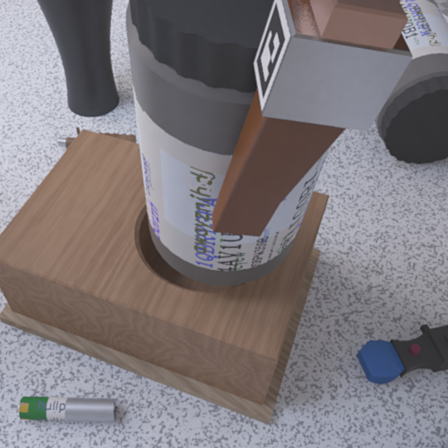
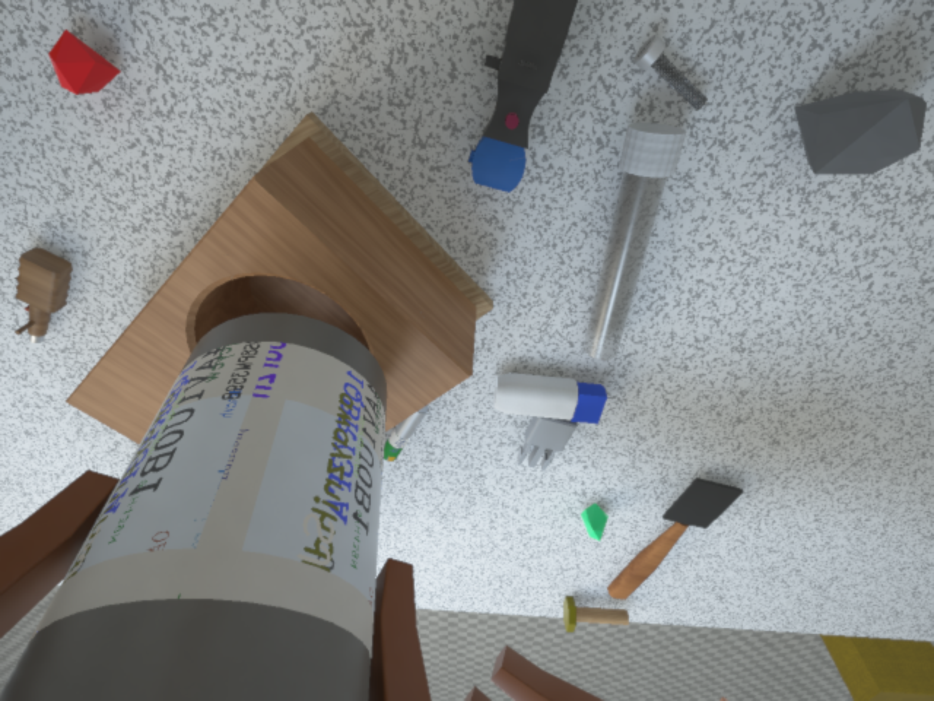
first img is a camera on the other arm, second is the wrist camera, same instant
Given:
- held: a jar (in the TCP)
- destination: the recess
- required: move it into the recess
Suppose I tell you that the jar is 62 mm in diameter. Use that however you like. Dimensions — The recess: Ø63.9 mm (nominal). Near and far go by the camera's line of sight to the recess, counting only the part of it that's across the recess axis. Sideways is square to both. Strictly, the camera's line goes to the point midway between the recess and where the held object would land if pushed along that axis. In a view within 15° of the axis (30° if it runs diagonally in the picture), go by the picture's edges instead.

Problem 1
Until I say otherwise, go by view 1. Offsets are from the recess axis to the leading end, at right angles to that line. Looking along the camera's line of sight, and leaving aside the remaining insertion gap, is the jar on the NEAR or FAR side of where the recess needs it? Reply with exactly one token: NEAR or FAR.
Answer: NEAR
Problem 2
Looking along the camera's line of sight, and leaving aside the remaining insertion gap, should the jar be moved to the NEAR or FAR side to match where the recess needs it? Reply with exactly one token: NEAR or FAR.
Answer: FAR
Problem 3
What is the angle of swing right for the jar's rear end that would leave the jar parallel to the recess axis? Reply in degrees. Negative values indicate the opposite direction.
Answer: -1
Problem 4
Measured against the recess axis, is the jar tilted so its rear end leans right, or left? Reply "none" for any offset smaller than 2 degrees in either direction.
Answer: none
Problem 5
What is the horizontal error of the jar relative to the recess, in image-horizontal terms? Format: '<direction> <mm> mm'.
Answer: right 6.0 mm
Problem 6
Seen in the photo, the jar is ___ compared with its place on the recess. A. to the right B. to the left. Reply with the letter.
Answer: A
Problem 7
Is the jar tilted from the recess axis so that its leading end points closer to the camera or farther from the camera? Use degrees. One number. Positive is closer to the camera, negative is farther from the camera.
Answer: -9
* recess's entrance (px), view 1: (207, 231)
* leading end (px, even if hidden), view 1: (222, 221)
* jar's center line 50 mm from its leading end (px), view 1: (231, 143)
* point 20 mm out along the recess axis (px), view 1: (209, 201)
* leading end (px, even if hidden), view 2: (292, 386)
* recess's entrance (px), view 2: (282, 357)
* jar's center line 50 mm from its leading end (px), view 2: (253, 524)
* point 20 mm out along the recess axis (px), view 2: (260, 394)
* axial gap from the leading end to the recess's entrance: 16.6 mm
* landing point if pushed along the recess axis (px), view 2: (308, 356)
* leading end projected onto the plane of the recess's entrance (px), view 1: (219, 245)
